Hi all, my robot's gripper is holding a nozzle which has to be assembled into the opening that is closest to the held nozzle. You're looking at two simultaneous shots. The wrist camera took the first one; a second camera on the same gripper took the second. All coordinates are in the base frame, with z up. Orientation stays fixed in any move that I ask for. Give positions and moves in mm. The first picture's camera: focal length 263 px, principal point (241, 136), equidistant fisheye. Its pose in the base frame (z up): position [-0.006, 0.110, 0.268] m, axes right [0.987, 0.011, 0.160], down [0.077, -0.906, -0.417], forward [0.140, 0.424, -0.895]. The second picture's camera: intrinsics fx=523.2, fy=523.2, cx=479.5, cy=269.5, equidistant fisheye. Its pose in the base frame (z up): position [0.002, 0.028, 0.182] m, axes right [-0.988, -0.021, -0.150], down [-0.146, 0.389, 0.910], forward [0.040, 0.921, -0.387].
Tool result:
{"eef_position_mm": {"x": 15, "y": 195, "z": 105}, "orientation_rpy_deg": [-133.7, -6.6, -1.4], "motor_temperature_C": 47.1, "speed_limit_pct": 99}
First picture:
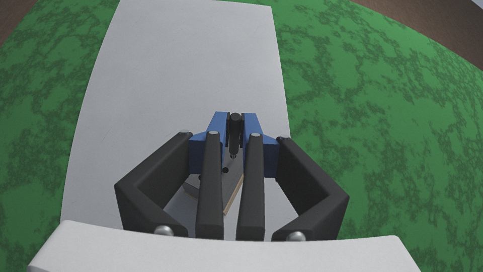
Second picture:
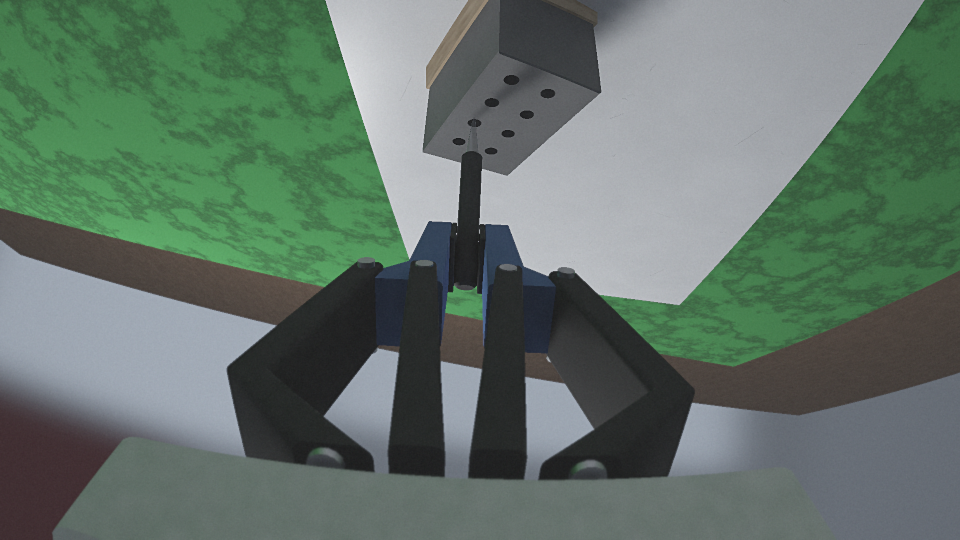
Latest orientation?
[-133.7, -6.6, -1.4]
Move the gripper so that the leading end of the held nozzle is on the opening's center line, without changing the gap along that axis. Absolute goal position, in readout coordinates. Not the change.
{"x": 15, "y": 199, "z": 105}
